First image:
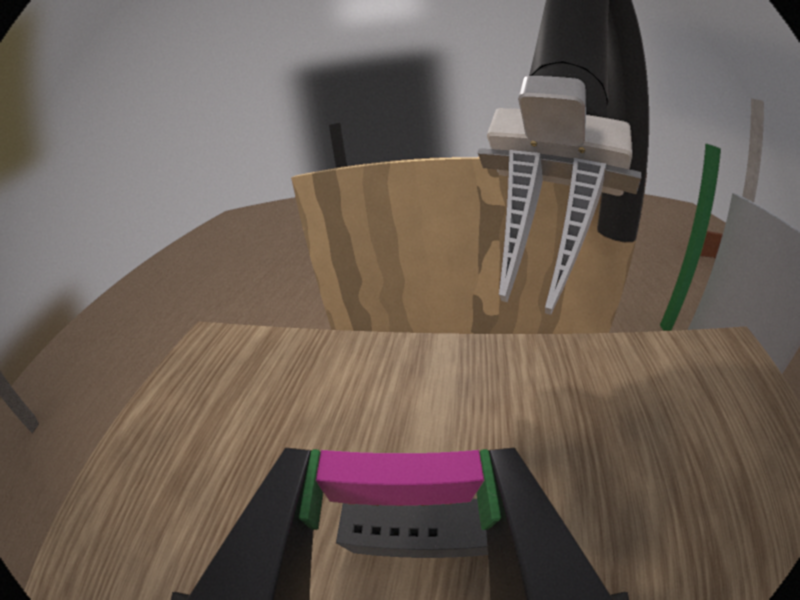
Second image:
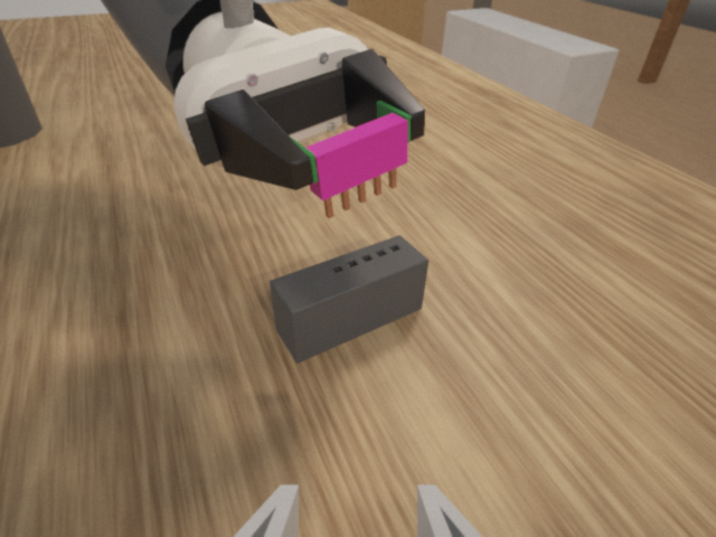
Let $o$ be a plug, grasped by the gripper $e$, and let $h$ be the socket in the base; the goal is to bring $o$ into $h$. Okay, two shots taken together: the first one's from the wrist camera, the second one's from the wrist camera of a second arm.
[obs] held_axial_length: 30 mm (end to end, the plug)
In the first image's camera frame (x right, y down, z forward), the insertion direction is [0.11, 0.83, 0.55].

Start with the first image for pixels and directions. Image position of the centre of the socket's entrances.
[394, 531]

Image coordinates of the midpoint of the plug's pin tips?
[400, 502]

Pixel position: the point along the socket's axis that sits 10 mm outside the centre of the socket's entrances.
[391, 527]

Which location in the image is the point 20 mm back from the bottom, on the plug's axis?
[400, 482]

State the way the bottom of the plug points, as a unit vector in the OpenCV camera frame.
[0.00, 0.83, 0.55]

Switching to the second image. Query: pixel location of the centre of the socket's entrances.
[366, 257]

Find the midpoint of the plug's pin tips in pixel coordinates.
[362, 201]

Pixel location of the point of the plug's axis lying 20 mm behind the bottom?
[358, 158]

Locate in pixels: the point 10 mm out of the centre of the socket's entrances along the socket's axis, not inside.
[367, 240]

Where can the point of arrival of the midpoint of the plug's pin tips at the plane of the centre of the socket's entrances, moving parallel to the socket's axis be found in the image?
[360, 265]

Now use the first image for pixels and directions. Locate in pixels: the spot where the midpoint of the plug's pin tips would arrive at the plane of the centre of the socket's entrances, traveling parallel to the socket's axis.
[408, 524]

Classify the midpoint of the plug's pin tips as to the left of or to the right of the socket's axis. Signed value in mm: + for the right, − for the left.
6.0

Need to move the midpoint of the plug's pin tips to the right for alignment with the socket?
no

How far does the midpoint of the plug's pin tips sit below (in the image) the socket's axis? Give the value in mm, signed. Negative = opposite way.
-3.2

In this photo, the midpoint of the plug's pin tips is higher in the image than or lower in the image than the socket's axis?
higher

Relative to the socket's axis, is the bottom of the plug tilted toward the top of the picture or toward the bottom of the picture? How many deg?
0 degrees

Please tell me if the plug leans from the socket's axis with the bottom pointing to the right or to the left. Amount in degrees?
left, 6 degrees

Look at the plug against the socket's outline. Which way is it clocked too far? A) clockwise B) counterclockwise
B
